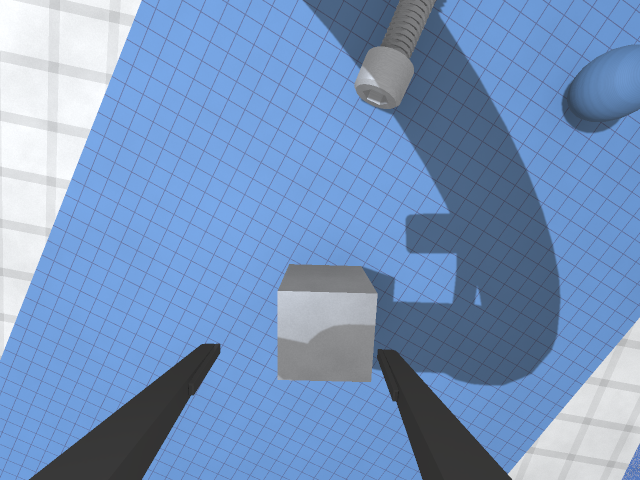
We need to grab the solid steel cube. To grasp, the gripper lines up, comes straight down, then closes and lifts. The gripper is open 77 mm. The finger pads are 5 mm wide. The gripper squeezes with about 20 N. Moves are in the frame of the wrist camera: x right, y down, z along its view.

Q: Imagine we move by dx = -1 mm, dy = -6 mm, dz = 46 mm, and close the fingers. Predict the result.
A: A finger hits the solid steel cube on the way in.
